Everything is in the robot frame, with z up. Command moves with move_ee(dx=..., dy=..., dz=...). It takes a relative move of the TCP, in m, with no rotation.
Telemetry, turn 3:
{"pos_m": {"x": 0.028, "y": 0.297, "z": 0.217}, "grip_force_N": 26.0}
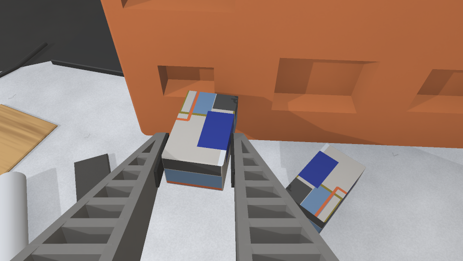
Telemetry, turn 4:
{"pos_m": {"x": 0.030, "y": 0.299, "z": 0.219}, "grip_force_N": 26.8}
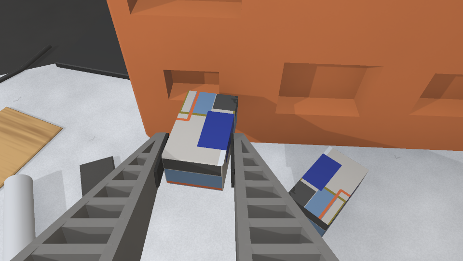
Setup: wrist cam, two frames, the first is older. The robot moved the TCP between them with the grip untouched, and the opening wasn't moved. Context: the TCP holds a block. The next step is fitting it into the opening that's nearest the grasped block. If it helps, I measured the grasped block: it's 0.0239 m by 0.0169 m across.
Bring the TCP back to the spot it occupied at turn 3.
move_ee(dx=-0.002, dy=-0.002, dz=-0.002)
